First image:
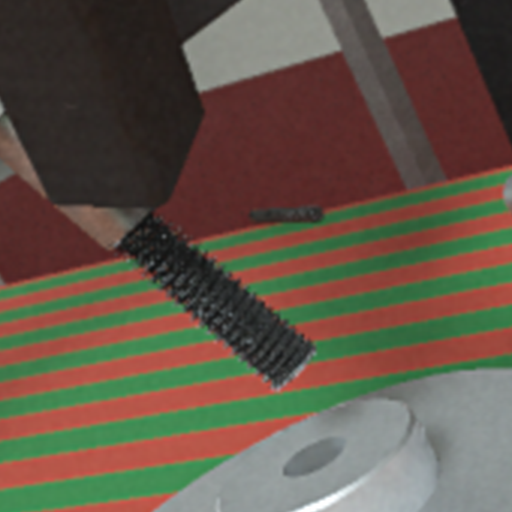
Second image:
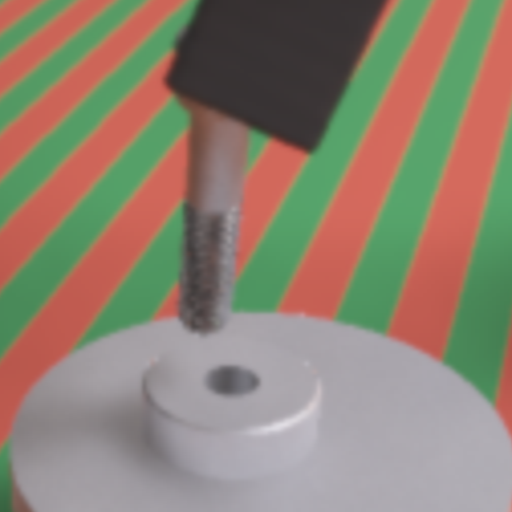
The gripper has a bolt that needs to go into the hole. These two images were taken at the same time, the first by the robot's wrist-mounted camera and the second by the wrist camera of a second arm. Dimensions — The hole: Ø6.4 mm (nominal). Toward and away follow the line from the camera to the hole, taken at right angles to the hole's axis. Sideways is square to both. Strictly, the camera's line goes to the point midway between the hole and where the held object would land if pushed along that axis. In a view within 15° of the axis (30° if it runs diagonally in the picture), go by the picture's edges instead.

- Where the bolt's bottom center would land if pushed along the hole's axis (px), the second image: [201, 375]
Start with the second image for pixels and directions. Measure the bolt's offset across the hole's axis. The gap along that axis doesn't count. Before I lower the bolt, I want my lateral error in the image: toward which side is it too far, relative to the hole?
The left.
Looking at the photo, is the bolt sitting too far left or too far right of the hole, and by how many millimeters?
Too far left, 3.4 mm
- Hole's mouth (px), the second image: [231, 380]
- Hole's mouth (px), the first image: [314, 456]
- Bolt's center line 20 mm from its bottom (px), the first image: [126, 222]
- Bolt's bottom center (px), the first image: [296, 368]
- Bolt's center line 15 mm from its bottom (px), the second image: [211, 222]
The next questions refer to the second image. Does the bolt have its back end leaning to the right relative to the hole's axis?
Yes
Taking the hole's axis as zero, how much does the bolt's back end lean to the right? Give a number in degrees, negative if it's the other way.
2
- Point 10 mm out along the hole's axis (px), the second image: [235, 303]
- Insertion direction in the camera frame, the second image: [0.00, 0.83, 0.56]
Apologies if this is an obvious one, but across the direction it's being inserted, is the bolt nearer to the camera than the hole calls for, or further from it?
further
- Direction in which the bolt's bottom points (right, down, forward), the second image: [0.00, 0.56, 0.83]
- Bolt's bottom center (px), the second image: [203, 315]
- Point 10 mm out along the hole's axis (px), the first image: [266, 369]
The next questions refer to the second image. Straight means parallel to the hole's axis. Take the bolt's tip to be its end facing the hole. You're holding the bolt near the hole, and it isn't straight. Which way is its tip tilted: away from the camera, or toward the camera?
away
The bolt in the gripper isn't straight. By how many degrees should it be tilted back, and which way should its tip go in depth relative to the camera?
22°, tip toward the camera
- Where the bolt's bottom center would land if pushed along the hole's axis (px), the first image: [332, 435]
